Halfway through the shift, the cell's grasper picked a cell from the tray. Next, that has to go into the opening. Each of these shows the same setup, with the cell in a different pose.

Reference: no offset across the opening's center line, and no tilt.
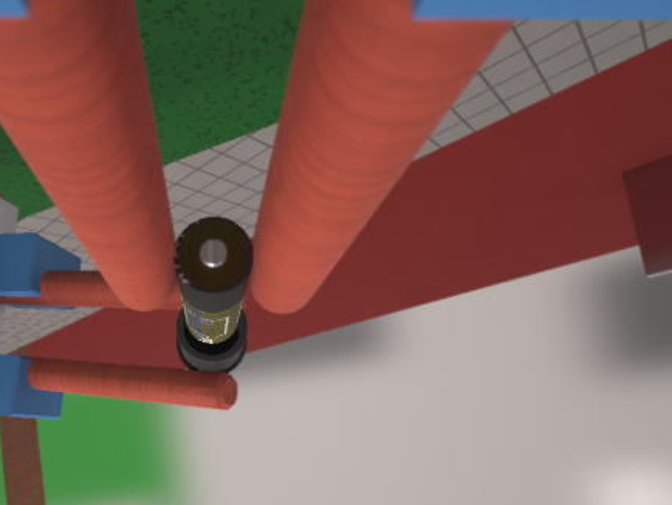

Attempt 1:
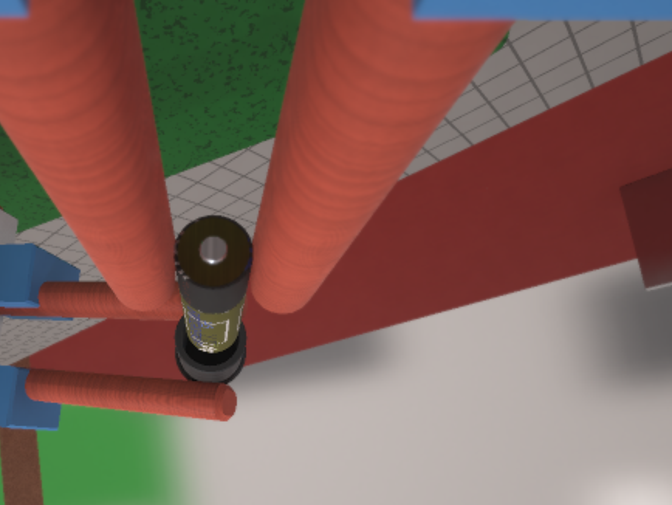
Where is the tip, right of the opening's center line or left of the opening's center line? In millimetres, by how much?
1 mm right

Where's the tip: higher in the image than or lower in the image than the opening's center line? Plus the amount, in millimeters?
0 mm

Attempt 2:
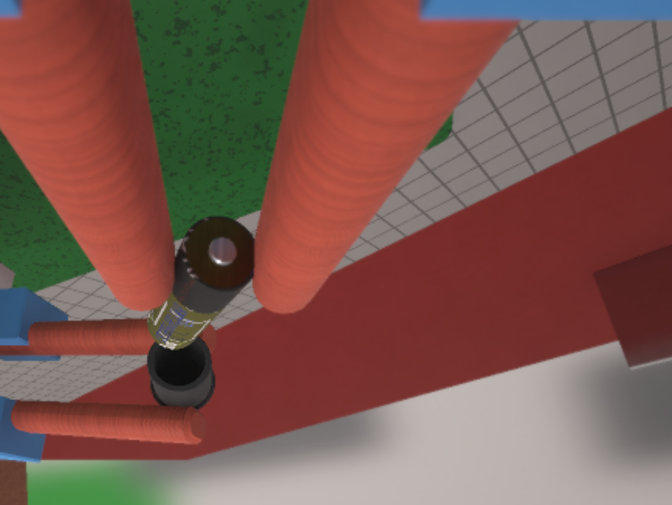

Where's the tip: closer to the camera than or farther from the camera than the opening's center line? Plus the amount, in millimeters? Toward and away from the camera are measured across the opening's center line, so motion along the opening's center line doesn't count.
1 mm farther

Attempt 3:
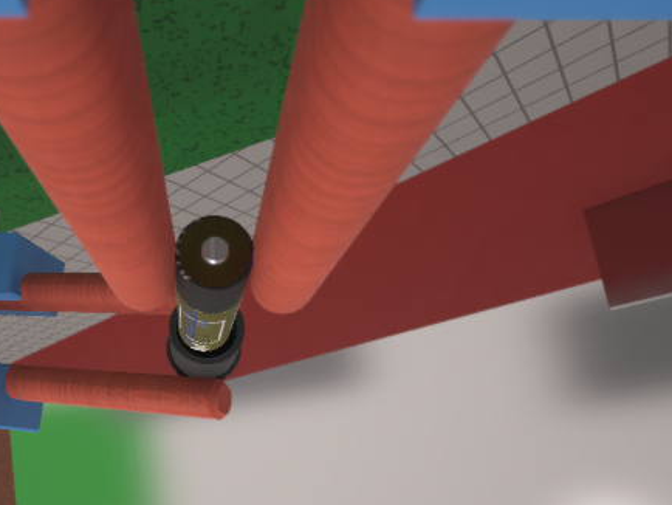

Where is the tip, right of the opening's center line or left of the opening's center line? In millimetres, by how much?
1 mm left

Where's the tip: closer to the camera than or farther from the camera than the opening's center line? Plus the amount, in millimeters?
0 mm

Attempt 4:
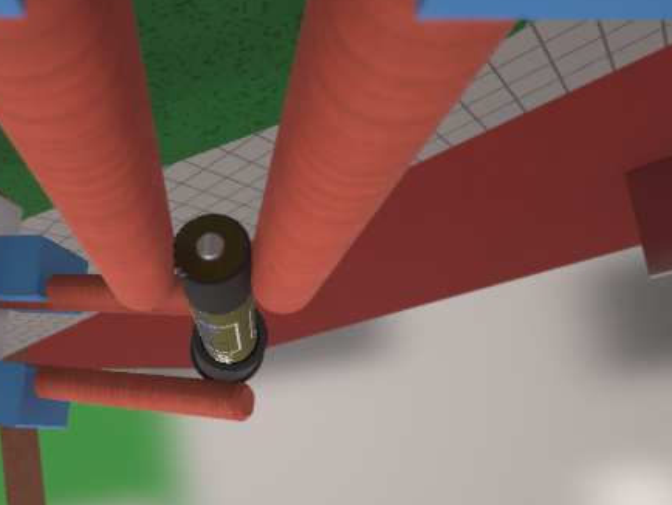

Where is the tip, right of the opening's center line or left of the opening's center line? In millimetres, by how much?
0 mm

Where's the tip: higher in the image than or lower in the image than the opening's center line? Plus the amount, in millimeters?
2 mm lower
